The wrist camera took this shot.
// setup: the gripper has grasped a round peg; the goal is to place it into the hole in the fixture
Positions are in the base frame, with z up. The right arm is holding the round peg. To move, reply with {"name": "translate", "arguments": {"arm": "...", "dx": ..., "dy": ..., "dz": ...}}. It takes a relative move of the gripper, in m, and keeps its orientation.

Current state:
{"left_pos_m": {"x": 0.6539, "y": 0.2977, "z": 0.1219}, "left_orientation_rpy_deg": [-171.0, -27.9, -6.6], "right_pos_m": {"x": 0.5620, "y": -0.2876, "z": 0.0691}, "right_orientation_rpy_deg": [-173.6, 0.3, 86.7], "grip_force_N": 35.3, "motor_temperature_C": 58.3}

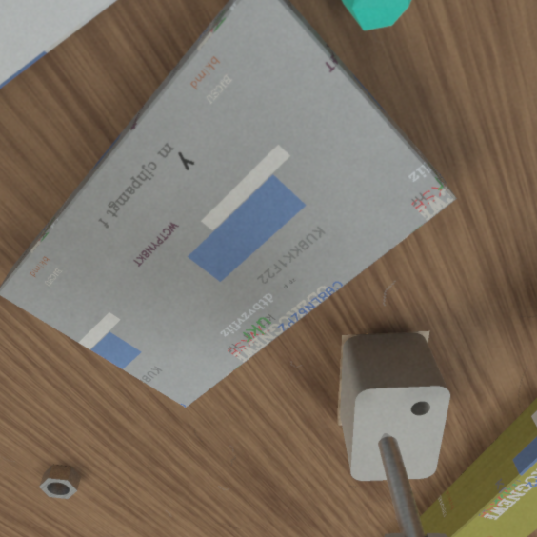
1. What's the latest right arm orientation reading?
[-173.6, 0.3, 86.7]
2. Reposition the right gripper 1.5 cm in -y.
{"name": "translate", "arguments": {"arm": "right", "dx": 0.0000, "dy": -0.0150, "dz": 0.0000}}
